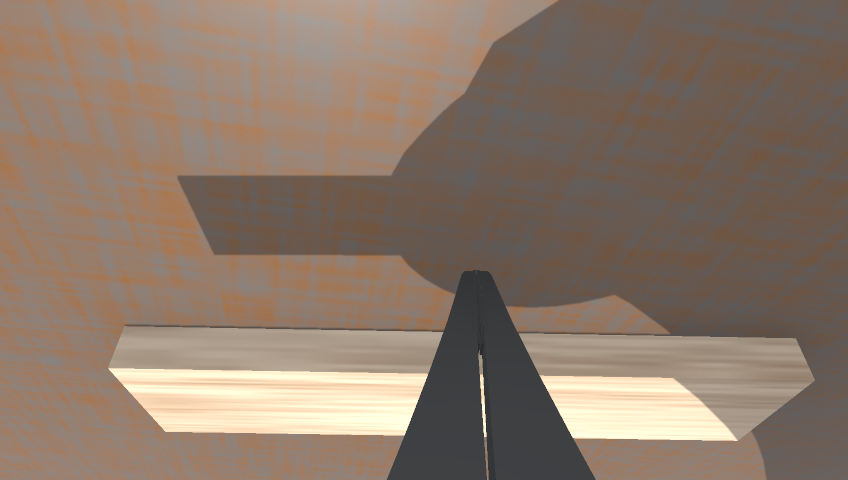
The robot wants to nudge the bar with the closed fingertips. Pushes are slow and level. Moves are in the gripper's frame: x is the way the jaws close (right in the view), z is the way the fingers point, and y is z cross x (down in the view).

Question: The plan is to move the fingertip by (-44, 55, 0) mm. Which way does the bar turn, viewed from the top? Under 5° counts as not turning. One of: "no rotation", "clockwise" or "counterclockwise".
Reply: counterclockwise
